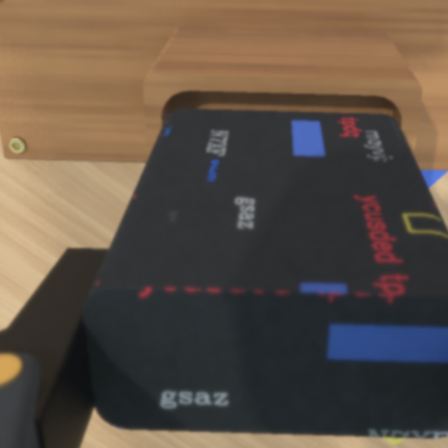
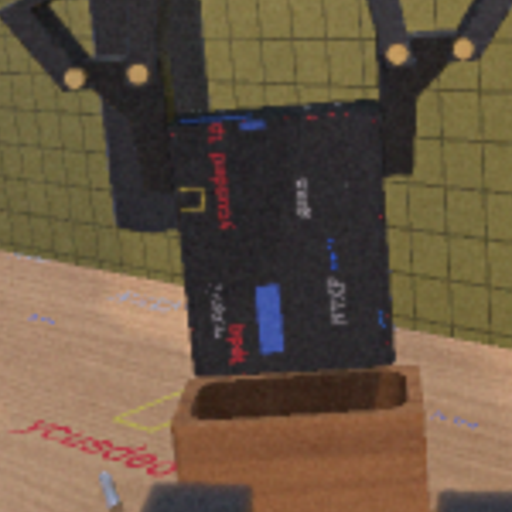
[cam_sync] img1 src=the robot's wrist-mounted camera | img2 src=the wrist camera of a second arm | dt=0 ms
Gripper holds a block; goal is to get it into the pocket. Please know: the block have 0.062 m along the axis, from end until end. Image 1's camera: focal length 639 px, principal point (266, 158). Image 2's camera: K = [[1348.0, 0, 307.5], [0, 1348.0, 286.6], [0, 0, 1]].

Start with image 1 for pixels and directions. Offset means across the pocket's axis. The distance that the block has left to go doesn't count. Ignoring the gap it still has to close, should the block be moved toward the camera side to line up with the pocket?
No

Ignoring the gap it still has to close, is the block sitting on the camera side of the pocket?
Yes

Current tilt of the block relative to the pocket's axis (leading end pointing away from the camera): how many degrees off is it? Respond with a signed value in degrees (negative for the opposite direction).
0

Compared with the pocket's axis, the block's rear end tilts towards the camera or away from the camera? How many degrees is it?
0°

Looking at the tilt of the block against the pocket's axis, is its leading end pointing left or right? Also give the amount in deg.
0°
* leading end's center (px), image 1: (281, 162)
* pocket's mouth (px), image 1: (280, 151)
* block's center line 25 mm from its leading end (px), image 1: (281, 220)
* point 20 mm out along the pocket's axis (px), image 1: (280, 190)
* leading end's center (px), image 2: (295, 357)
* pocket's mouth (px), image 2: (299, 394)
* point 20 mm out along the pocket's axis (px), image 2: (293, 320)
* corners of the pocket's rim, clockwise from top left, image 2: (200, 381), (405, 369), (408, 408), (186, 421)
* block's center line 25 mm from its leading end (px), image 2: (287, 261)
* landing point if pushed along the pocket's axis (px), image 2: (299, 397)
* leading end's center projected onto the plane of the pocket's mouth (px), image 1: (280, 142)

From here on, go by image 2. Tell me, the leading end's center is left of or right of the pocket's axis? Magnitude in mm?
0.2 mm left
